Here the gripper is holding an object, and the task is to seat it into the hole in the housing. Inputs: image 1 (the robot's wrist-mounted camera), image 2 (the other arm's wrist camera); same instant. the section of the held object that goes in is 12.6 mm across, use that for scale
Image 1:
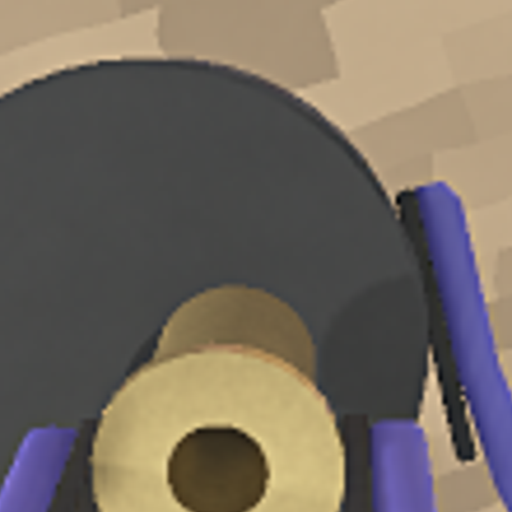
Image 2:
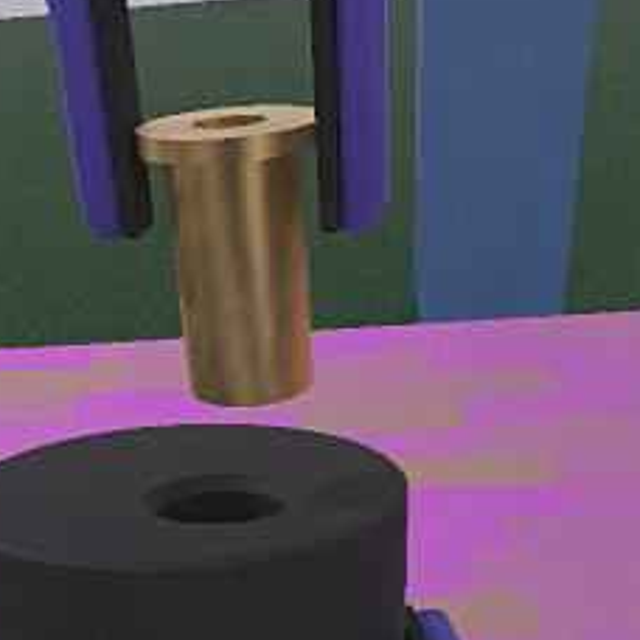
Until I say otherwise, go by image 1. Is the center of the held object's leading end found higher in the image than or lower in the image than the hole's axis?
Higher
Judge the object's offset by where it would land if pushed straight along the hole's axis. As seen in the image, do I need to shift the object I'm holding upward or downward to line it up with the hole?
downward
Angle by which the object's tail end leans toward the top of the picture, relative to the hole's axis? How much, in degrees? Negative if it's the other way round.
-8
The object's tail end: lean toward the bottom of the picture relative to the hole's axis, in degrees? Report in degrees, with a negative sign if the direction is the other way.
+8
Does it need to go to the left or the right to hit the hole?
left
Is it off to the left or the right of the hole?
right
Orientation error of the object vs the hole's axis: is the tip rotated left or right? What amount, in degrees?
Right, 1 deg
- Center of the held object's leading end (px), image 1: [235, 363]
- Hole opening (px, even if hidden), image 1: [214, 405]
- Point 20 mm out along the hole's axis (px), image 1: [201, 454]
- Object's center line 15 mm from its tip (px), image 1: [225, 425]
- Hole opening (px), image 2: [220, 497]
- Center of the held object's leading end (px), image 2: [251, 383]
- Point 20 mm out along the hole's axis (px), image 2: [210, 295]
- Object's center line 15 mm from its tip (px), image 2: [238, 232]
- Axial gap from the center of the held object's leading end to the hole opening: 10 mm
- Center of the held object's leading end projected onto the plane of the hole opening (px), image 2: [254, 482]
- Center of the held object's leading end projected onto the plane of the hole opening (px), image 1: [240, 342]
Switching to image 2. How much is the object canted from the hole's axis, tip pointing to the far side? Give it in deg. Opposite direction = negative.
+8
